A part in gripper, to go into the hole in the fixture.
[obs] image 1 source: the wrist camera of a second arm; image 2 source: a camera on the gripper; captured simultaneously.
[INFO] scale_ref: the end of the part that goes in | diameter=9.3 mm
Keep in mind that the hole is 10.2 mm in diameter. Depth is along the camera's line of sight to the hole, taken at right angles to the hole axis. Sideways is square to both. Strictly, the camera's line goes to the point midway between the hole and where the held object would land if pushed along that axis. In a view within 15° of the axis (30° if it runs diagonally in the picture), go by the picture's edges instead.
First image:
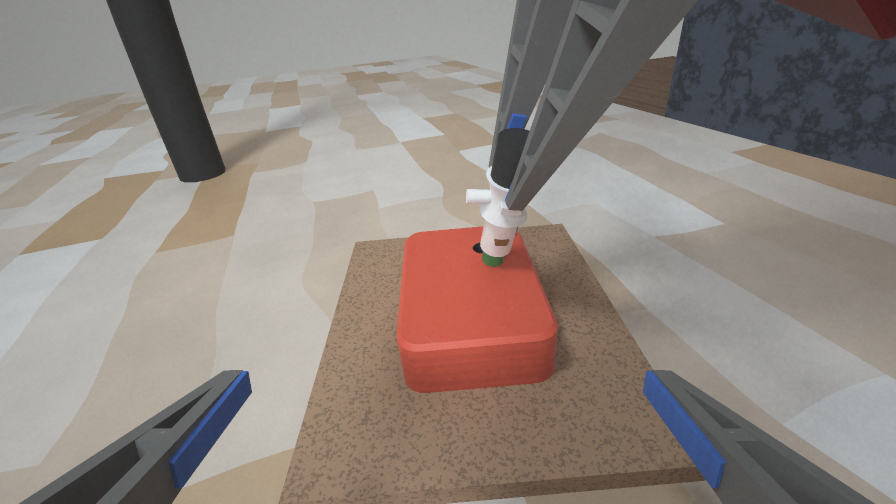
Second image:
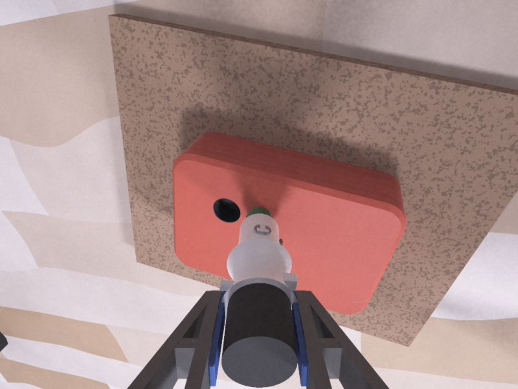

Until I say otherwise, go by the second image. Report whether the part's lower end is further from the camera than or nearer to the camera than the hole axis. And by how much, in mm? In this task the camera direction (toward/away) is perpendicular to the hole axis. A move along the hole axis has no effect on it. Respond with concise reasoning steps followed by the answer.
The second image: tip at (259, 218), hole at (226, 210)
The first image: tip at (492, 259), hole at (484, 247)
Let g be the gap along the axis, d the offset away from the second image's camera, and s the offset to the right in the second image
s ≈ 11.4 mm
In the second image it looks -3.6 mm out along the axis: 0.66 g + 0.75 d - 0.05 s = -3.6
In the first image it looks 3.2 mm across the axis (right is positive): -0.99 d - 0.17 s = 3.2
Solving: g = 1.3 mm, d = -5.2 mm
So: nearer, 5.2 mm

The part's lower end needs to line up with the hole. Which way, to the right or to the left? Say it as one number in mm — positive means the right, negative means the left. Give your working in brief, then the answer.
Tip at (259, 218), hole at (226, 210)
Gap along the axis ≈ 1.4 mm
Pushed straight in, it lands at (260, 215)
Its miss has a component of 32.2 px to the right
Scale that way ≈ 2.82 px/mm
Offset = 32.2 / 2.82 = 11.4 mm
So: -11.4

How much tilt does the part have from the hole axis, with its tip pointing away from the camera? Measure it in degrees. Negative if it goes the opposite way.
+12

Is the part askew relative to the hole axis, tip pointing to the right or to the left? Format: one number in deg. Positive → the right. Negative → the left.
-11
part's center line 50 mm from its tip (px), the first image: (516, 155)
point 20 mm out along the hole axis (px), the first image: (483, 206)
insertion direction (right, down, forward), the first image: [0.07, 0.85, 0.52]
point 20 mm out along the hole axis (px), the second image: (204, 247)
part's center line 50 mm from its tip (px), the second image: (259, 337)
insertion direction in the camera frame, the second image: [0.26, -0.52, 0.81]
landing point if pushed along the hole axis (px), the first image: (492, 262)

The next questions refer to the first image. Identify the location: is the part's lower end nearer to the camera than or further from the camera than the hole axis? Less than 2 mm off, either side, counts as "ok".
nearer

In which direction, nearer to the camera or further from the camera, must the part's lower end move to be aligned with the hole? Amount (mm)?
further, 12.1 mm

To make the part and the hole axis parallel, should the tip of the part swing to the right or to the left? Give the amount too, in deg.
right, 10°

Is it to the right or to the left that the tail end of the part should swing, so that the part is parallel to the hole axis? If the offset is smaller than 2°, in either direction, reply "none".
left
